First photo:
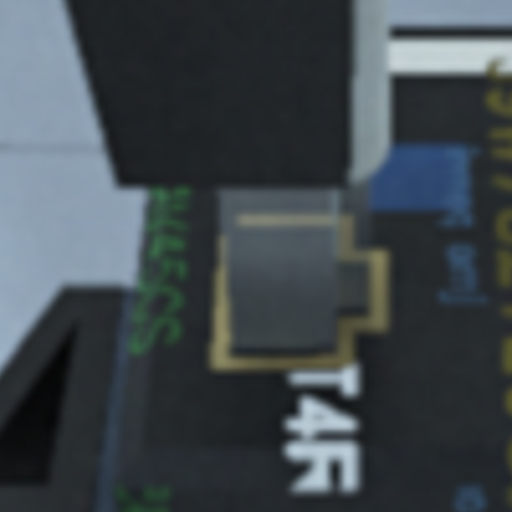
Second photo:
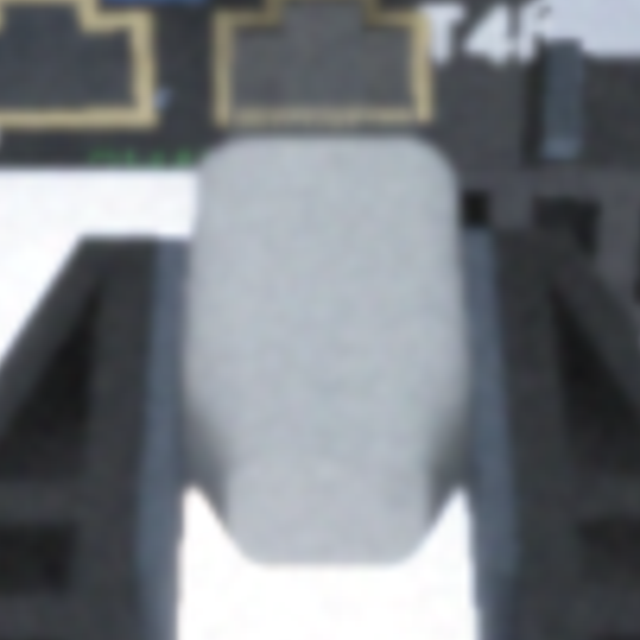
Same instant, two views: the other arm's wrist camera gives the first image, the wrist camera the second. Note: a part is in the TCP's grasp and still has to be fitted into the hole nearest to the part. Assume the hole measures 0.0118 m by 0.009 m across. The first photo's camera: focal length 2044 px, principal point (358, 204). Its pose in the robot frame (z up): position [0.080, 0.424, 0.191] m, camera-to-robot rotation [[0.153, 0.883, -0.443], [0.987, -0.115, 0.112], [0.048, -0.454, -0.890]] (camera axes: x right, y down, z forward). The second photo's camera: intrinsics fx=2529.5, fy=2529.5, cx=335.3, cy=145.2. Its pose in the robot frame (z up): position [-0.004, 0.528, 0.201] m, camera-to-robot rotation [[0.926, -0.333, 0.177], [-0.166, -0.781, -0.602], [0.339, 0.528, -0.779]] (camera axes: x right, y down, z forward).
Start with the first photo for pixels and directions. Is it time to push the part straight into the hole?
Yes. It's lined up and straight, so push it straight in.
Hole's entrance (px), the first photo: (285, 289)
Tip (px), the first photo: (285, 282)
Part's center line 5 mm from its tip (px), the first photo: (283, 227)
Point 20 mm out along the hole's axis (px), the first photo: (274, 49)
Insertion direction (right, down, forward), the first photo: [0.01, 0.72, 0.69]
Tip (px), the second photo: (322, 72)
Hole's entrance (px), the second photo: (322, 67)
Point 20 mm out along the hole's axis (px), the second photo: (324, 267)
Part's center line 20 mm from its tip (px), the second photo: (324, 274)
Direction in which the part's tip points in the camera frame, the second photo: [-0.01, -0.61, 0.79]
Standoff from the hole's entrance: 0.6 mm
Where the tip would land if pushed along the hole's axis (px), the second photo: (322, 67)
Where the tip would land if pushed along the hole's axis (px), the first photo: (286, 289)
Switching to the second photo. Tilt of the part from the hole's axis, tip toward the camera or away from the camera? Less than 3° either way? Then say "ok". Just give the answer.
ok
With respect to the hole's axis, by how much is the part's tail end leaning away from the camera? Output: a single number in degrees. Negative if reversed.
0
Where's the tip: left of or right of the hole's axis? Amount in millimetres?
0.0 mm
